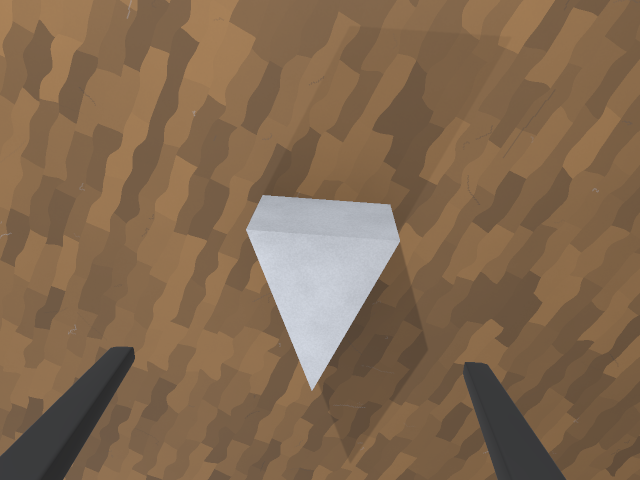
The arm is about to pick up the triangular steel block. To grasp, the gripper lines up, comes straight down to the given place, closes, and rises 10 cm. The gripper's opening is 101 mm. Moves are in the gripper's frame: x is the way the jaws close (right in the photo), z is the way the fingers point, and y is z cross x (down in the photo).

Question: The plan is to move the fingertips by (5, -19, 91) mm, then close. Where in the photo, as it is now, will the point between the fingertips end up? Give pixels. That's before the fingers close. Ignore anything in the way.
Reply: (324, 205)

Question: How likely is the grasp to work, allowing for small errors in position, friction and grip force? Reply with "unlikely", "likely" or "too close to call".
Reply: unlikely
